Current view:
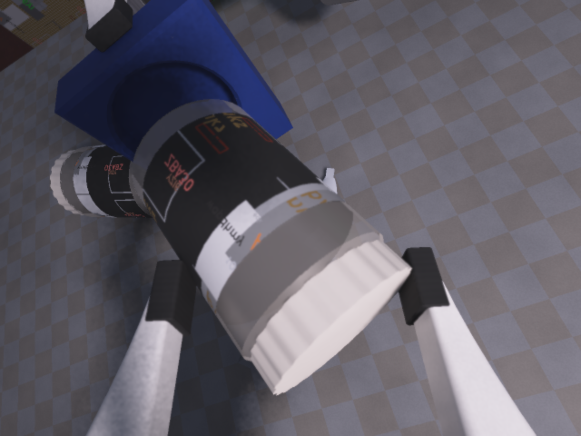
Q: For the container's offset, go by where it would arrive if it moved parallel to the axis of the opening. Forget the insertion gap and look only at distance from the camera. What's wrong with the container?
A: Too close to the camera.
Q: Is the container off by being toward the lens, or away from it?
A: Toward the lens, 5.1 mm.
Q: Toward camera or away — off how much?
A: 5.1 mm toward the camera.
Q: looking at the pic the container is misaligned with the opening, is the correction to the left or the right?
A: to the left
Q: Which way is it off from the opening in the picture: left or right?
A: Right
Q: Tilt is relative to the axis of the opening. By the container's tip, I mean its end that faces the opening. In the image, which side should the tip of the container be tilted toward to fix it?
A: Right
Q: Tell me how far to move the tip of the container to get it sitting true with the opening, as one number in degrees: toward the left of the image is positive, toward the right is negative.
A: -19°
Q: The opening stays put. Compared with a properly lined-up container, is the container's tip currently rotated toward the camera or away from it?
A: The tip is rotated 2° away from the camera.
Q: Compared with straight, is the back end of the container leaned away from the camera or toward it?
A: Toward the camera
